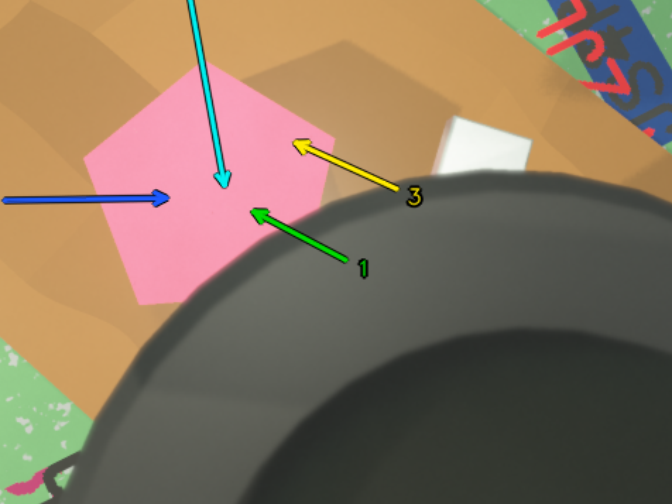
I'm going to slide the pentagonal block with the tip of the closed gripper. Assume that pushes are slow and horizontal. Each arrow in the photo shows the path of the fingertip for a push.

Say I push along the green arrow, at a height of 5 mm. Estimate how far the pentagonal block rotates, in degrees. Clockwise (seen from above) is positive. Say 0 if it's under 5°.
0
